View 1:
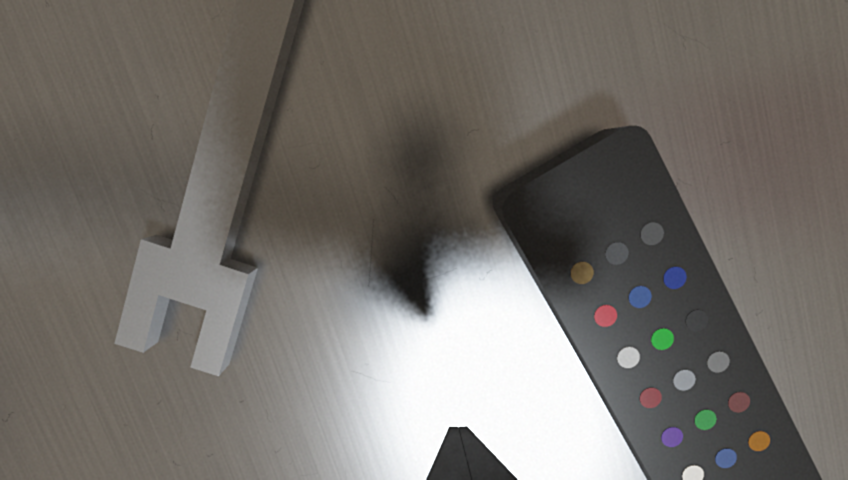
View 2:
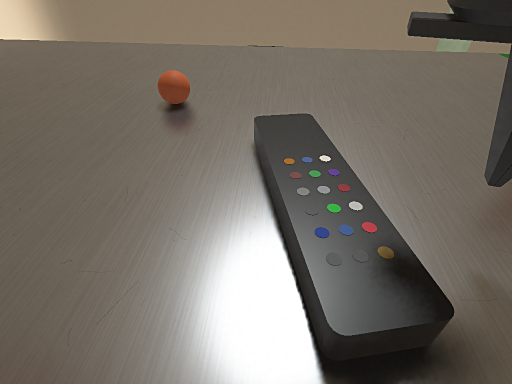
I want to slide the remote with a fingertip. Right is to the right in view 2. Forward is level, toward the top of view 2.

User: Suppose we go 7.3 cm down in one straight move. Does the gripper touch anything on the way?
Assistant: Yes
